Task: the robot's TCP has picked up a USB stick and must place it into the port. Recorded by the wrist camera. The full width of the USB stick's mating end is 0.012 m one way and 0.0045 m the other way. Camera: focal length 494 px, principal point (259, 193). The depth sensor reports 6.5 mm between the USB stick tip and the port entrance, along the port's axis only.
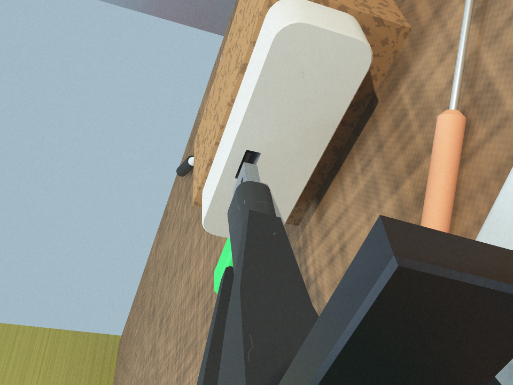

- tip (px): (244, 178)
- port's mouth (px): (247, 166)
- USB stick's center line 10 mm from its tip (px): (247, 198)
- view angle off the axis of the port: 40°
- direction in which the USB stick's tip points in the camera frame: [-0.12, -0.60, 0.79]
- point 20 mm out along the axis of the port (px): (251, 209)
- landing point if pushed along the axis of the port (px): (243, 165)
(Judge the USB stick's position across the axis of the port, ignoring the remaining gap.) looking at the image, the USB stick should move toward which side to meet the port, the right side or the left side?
the right side
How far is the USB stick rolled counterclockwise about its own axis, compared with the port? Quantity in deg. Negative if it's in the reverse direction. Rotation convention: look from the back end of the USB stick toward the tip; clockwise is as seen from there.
0
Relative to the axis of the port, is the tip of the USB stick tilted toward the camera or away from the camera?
away
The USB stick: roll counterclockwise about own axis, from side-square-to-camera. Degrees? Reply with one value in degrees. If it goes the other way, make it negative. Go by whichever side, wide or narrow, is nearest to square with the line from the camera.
-25
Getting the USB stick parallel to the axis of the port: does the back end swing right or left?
left
